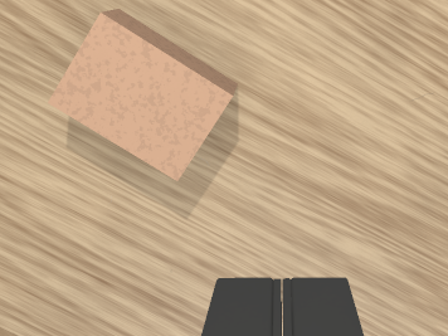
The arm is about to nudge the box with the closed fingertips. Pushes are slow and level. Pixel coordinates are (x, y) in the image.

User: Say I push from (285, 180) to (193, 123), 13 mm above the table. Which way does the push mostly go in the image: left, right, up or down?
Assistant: left

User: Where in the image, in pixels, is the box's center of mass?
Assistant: (147, 92)

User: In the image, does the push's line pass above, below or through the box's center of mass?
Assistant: Through it

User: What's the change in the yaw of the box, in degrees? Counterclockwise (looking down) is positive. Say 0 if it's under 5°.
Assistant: 0
